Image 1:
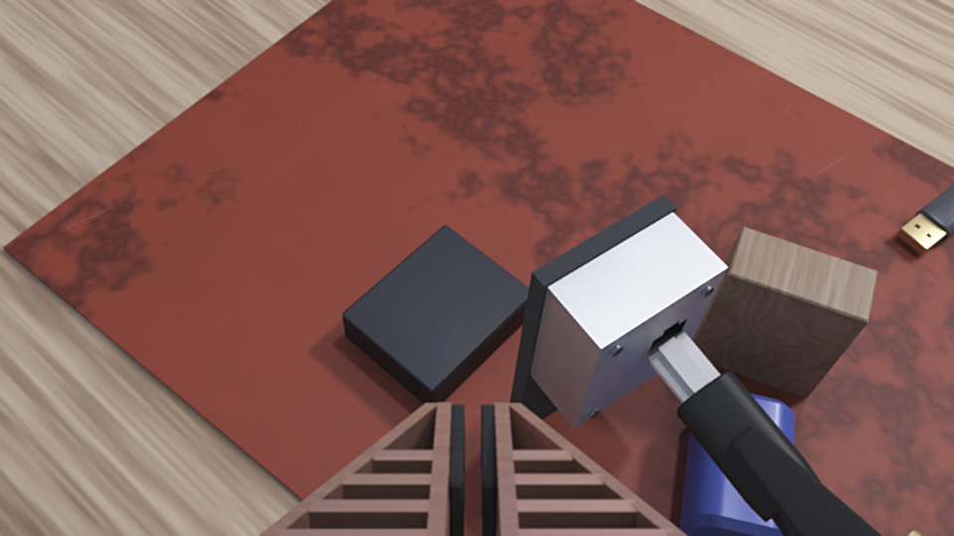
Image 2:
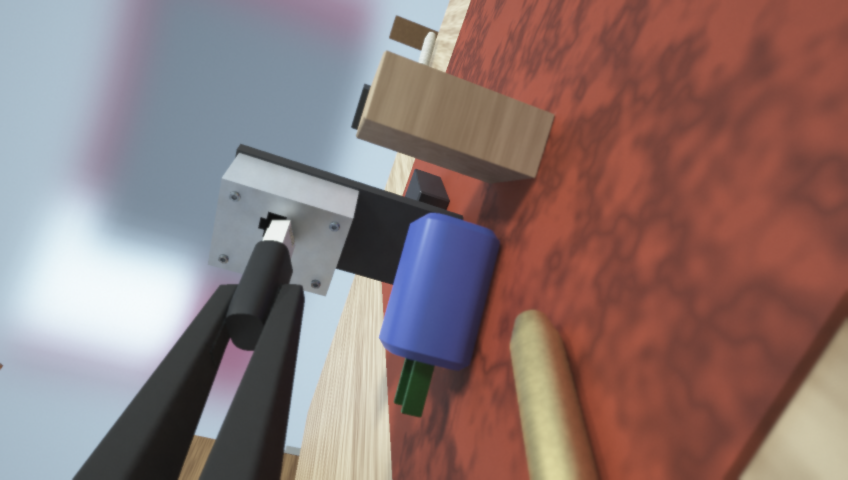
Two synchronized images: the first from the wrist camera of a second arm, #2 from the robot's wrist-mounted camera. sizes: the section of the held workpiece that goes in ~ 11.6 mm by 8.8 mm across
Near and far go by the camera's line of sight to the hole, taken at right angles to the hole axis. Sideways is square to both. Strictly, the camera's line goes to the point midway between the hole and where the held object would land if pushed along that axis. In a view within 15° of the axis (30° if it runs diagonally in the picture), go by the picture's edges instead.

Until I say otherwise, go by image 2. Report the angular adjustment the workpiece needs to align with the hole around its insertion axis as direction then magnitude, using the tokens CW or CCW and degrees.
CW 21

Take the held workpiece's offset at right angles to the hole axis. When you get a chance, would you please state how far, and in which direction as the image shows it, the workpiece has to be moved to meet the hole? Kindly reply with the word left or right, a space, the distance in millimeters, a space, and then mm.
left 4.0 mm

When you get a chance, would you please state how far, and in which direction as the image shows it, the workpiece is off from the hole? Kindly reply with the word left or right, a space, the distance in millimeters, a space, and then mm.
right 4.0 mm

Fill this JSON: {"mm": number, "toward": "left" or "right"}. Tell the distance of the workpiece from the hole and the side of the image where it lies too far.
{"mm": 4.0, "toward": "right"}

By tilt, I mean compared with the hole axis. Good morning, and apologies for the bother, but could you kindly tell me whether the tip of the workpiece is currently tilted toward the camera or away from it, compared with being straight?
Toward

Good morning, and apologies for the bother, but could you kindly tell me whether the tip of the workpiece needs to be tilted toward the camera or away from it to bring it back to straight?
Away

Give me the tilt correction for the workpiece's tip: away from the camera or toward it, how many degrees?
Away from the camera, 3°
